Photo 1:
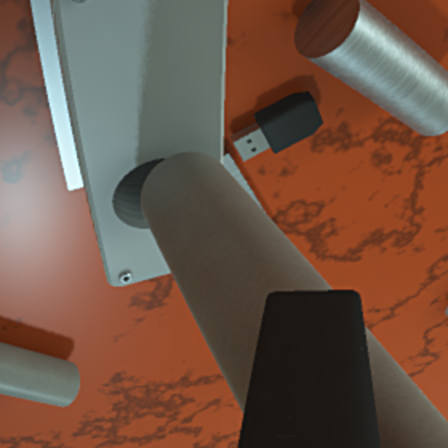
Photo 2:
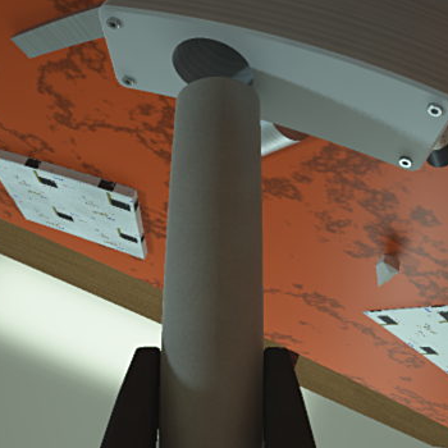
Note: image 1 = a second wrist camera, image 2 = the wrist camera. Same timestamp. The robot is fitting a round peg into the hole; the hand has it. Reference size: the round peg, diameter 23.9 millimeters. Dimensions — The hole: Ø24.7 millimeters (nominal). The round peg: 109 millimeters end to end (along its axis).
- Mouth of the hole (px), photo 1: (158, 195)
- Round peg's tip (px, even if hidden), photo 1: (185, 193)
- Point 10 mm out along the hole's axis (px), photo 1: (167, 221)
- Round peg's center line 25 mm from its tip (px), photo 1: (213, 236)
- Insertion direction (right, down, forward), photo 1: [-0.40, -0.79, 0.46]
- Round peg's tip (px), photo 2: (218, 99)
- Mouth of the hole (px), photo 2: (212, 69)
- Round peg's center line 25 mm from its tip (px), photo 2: (216, 170)
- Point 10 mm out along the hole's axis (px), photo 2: (199, 93)
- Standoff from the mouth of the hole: 5.8 mm
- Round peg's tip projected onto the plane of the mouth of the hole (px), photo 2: (225, 86)
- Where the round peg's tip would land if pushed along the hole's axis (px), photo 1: (179, 179)
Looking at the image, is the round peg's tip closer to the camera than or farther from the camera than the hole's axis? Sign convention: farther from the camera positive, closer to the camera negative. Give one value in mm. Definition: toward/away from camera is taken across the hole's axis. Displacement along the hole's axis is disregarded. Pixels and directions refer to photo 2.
+4.2
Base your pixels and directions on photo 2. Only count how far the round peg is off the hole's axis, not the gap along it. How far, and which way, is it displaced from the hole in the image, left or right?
5.7 mm right
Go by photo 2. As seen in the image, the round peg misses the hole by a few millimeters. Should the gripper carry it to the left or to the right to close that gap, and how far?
To the left, 5.7 mm
